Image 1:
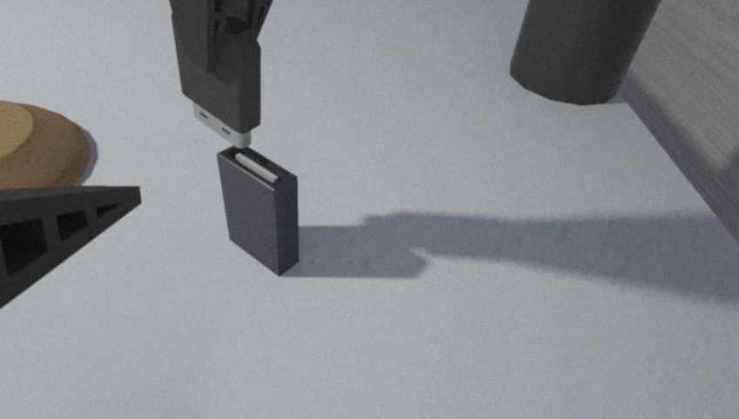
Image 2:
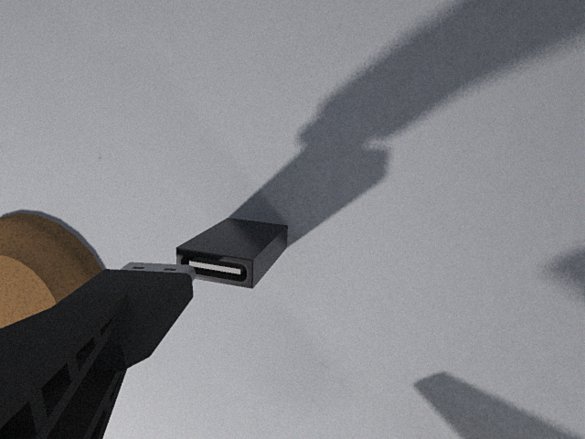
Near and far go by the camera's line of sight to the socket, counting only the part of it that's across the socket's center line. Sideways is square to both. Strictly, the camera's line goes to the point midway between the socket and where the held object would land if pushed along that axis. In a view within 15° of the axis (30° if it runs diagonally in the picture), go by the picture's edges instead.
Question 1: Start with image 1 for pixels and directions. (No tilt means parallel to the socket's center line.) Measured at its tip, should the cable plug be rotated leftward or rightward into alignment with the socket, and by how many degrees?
Rightward, 3°

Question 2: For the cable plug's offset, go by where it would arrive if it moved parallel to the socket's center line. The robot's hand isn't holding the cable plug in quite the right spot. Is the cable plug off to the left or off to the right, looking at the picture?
It's off to the left.

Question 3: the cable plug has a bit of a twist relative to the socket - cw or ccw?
ccw

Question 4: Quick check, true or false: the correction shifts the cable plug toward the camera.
True

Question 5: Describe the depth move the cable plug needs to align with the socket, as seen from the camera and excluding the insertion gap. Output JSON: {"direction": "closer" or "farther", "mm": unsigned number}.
{"direction": "closer", "mm": 12.5}

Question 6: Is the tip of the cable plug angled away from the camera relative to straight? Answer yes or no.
yes

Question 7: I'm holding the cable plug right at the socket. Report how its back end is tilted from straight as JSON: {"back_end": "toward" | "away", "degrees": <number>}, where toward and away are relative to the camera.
{"back_end": "toward", "degrees": 8}
